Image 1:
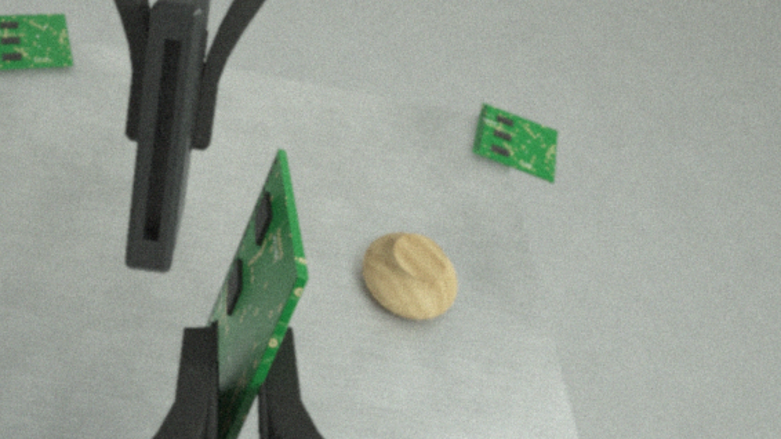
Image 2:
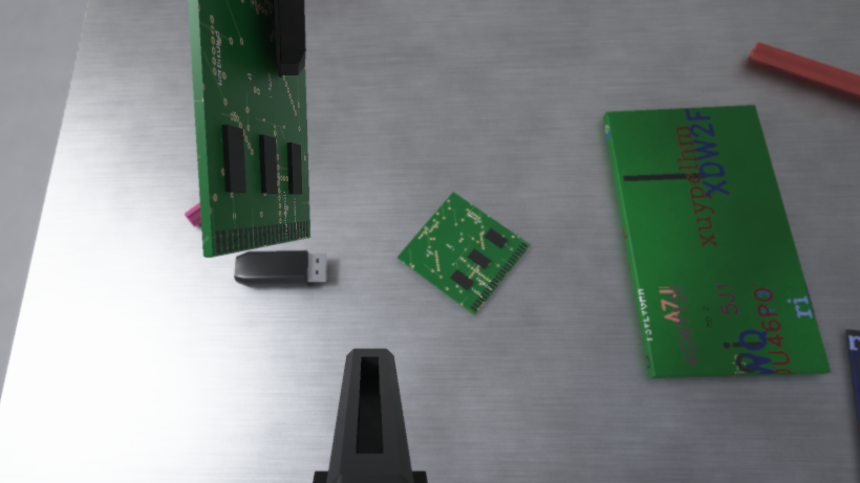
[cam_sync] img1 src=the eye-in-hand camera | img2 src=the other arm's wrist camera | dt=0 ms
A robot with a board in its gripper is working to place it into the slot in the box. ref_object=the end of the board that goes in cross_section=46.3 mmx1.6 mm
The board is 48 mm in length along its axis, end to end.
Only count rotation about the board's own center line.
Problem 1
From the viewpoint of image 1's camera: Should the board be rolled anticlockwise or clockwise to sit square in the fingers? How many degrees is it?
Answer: 20° anticlockwise
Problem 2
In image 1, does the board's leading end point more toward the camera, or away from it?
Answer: Away
